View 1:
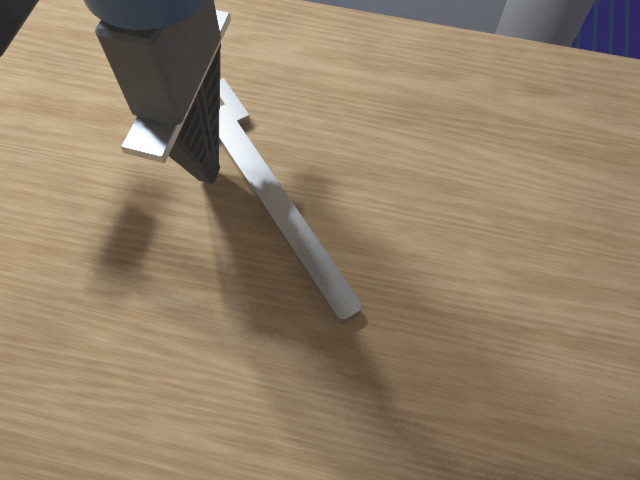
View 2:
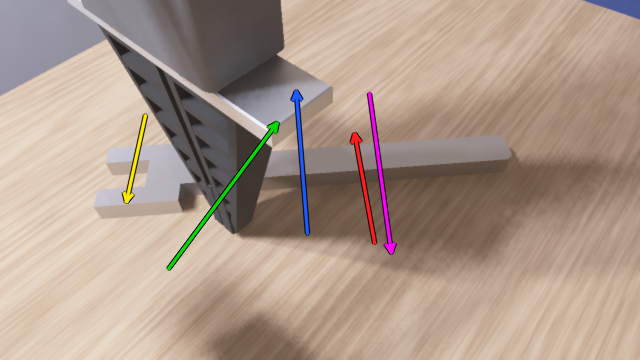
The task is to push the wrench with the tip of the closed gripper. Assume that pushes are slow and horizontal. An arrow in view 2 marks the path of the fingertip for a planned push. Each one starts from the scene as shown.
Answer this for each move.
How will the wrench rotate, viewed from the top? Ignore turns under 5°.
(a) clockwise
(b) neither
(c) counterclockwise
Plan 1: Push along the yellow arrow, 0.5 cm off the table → c
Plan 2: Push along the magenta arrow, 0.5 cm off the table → a
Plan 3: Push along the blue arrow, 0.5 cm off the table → c
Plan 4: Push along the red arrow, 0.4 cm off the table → c
